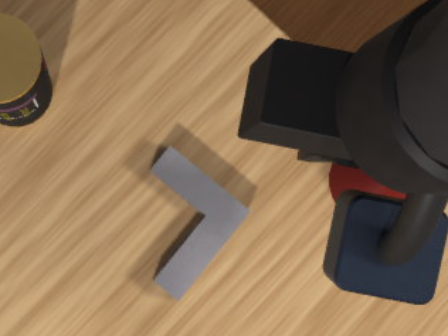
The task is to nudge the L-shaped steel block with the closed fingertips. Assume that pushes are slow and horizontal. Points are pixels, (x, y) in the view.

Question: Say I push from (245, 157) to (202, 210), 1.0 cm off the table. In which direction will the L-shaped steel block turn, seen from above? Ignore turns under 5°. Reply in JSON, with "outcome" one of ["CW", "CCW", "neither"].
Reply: {"outcome": "neither"}
